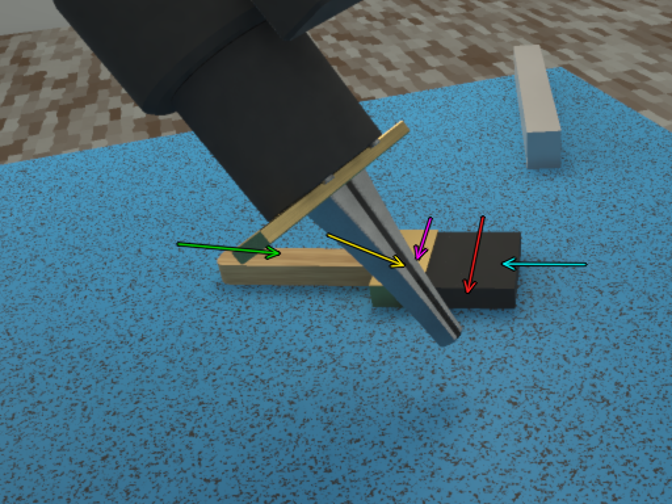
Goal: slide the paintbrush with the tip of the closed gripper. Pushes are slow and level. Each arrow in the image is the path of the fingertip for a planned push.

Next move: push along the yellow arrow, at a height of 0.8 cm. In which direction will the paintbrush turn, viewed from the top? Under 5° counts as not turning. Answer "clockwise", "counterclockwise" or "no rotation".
no rotation
